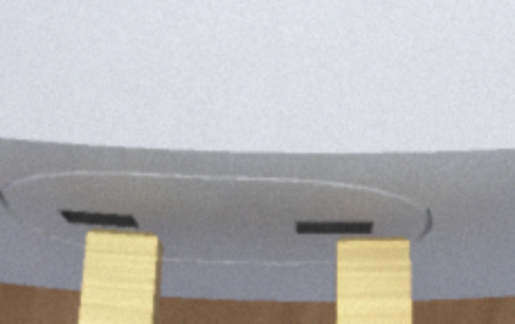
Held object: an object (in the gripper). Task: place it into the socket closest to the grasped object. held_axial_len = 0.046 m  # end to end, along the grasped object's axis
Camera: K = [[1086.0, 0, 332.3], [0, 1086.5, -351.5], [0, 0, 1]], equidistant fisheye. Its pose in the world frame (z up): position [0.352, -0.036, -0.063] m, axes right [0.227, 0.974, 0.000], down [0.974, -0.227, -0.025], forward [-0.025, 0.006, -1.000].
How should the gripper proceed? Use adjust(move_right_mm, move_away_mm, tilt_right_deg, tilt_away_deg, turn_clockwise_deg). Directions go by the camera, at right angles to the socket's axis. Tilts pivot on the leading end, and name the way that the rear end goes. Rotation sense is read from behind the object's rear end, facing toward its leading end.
adjust(-3.0, 3.9, 0, 0, 0)
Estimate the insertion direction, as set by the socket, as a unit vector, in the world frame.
[-0.70, 0.16, -0.69]
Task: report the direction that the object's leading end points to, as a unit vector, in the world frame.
[-0.70, 0.16, -0.69]
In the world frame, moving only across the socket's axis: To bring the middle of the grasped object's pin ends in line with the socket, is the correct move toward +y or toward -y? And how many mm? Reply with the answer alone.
-y, 3.8 mm
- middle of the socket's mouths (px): (215, 225)
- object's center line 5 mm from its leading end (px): (246, 292)
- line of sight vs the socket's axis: 75°
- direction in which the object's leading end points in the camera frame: [0.00, -0.70, 0.71]
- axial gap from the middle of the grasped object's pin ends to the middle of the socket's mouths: 2.2 mm
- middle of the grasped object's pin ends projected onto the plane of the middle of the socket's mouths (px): (249, 217)
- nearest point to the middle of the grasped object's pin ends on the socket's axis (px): (214, 248)
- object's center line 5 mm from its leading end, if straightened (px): (246, 292)
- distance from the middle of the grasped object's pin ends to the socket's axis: 4.9 mm
